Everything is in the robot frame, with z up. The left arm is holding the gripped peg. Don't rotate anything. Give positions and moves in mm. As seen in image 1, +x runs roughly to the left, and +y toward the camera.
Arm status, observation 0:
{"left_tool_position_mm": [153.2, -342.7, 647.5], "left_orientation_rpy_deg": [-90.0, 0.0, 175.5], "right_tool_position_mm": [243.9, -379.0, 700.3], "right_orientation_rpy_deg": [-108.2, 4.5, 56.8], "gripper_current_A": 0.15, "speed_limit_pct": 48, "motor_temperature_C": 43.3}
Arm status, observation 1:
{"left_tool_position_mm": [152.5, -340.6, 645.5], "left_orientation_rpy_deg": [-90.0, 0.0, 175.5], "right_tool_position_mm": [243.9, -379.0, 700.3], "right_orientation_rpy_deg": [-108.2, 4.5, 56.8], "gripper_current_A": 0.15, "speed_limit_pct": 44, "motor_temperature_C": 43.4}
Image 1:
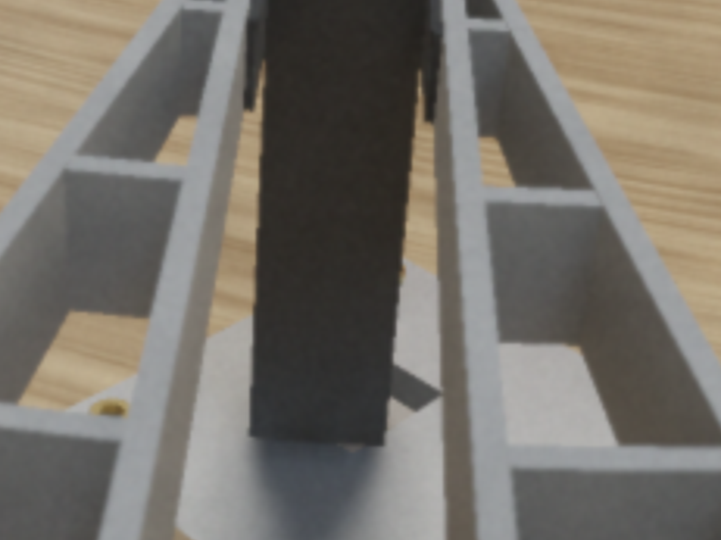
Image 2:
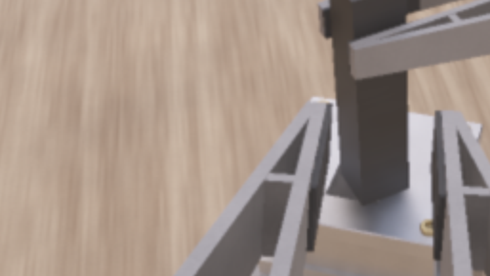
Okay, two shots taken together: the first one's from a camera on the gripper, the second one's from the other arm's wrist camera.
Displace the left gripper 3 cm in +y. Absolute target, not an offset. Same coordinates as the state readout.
[152.5, -310.6, 645.5]

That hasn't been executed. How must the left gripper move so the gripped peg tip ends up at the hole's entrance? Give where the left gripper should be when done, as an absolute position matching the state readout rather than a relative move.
[148.8, -343.8, 644.2]
